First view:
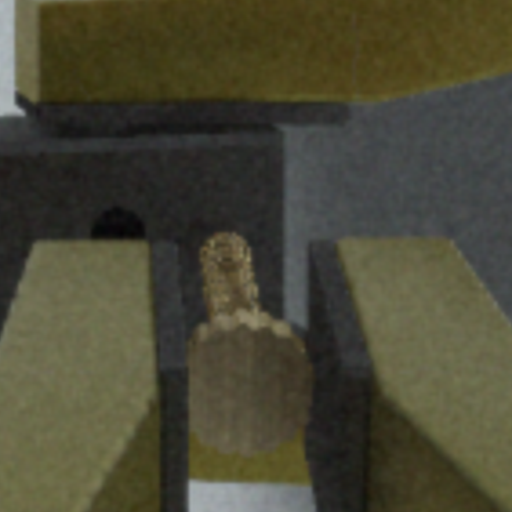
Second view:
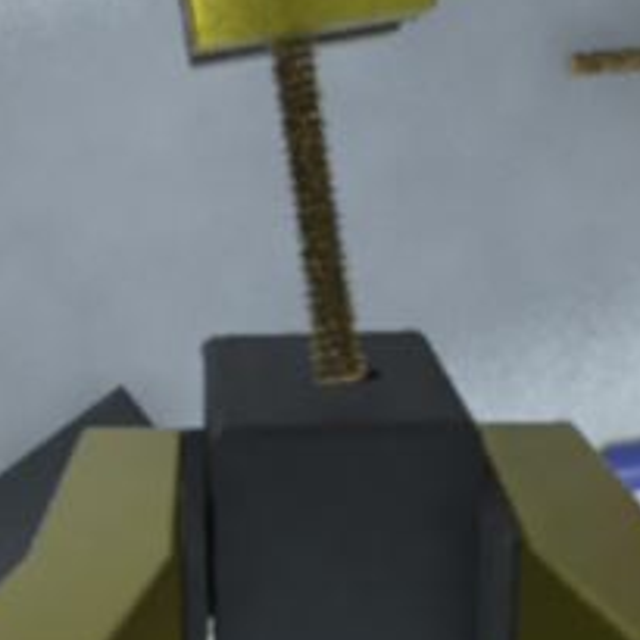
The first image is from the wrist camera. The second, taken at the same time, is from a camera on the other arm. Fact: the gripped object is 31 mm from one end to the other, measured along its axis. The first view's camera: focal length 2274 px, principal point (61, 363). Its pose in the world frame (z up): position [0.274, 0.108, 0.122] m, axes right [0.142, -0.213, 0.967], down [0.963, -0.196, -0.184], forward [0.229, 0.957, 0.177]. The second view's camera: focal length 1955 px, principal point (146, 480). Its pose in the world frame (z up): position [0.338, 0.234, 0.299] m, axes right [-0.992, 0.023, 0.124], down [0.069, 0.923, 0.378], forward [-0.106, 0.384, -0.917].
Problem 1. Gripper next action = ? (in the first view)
Swing the gripped object's tail end 9° right and 8° up in the image, pivoting on its leading end. Shift the gripped object 8 mm left and 2 mm up in the image. Then slide it straight in.
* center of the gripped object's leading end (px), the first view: (224, 254)
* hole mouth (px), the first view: (118, 234)
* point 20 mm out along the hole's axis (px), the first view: (162, 276)
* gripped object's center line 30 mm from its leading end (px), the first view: (244, 385)
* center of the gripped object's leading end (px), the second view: (341, 380)
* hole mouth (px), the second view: (353, 374)
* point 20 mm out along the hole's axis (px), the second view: (354, 110)
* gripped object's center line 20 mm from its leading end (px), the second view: (299, 102)
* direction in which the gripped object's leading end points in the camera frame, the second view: [0.16, 0.98, 0.15]
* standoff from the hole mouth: 2 mm
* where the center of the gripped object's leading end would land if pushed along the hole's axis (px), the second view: (341, 404)
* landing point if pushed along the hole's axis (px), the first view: (220, 251)
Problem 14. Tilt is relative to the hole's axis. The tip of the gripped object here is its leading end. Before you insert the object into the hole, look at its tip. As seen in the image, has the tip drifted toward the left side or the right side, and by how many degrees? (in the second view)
The right side, 9 degrees
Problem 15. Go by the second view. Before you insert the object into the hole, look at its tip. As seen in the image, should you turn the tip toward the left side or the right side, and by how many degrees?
The left side, 9 degrees
